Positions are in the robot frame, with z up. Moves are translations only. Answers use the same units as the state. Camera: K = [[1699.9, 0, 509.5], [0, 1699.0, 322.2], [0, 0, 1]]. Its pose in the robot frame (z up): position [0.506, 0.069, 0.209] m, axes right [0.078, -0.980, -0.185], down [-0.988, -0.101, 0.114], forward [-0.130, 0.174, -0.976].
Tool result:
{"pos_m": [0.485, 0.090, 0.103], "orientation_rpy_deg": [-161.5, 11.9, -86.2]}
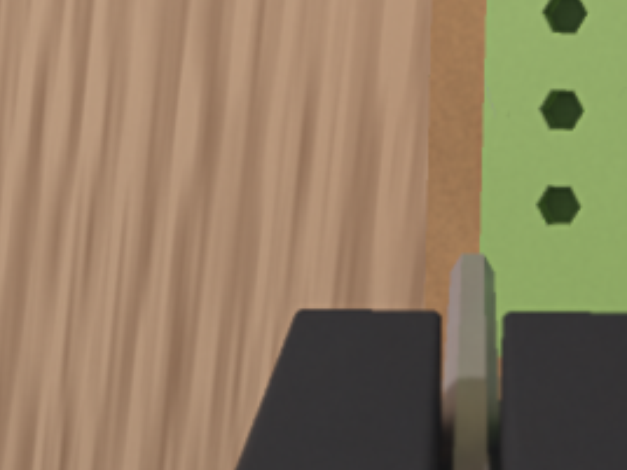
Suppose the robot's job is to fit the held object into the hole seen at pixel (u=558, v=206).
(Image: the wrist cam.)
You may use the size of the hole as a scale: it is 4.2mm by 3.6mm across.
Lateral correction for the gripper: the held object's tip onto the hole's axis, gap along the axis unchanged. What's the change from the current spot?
[0.006, -0.005, 0.000]

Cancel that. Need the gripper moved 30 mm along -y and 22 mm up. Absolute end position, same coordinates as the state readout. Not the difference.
[0.485, 0.060, 0.125]
